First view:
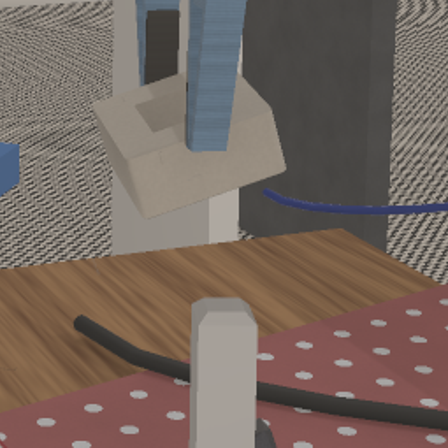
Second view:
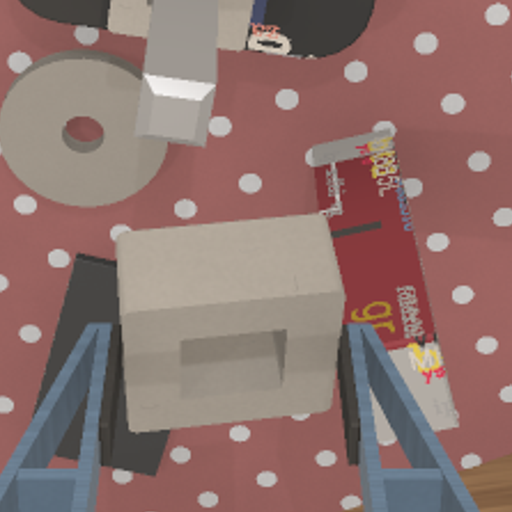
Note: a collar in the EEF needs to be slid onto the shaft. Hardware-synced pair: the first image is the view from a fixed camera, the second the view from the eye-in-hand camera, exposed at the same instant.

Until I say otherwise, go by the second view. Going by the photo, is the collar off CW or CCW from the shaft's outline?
It's off 9° CCW.
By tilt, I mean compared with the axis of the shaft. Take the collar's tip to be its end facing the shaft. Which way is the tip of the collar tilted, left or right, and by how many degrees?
Left, 9 degrees
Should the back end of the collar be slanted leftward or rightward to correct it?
It should be slanted leftward.
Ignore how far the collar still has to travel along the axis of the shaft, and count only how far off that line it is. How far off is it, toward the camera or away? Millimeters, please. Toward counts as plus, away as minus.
-7.9 mm
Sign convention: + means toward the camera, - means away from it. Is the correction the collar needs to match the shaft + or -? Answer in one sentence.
The correction is +.
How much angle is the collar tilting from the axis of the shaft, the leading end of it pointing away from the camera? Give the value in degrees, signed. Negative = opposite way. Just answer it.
-17
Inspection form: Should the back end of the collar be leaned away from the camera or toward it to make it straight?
The back end should be leaned 17° toward the camera.
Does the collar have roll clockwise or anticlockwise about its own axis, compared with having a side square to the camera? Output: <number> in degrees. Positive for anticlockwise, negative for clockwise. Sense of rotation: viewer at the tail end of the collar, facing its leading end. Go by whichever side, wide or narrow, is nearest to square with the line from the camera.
-6
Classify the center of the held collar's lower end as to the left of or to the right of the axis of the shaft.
right
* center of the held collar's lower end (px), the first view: (194, 165)
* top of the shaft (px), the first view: (224, 304)
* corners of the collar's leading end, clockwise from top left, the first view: (107, 160), (239, 114), (288, 171), (144, 221)
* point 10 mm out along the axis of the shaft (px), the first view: (225, 253)
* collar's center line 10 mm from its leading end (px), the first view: (180, 116)
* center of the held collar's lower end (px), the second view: (220, 285)
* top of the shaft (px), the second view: (174, 117)
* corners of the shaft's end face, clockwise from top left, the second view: (154, 94), (200, 100), (193, 140), (147, 134)
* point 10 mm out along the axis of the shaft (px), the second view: (171, 152)
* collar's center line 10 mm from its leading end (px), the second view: (230, 351)
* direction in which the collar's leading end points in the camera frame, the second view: [-0.13, -0.65, 0.75]
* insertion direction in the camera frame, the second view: [0.00, -0.40, 0.92]
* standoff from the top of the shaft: 2.95 cm
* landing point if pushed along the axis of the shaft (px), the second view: (221, 165)
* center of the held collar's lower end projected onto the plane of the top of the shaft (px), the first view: (191, 321)
